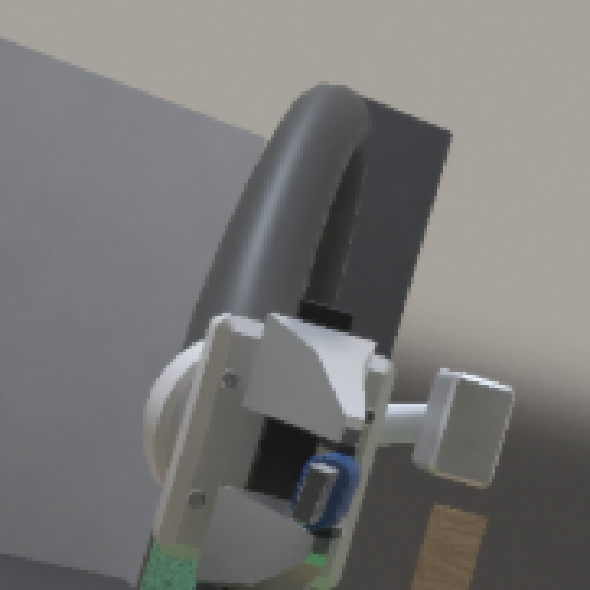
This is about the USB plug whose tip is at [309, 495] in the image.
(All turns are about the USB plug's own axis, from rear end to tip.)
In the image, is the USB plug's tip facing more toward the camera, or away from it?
toward
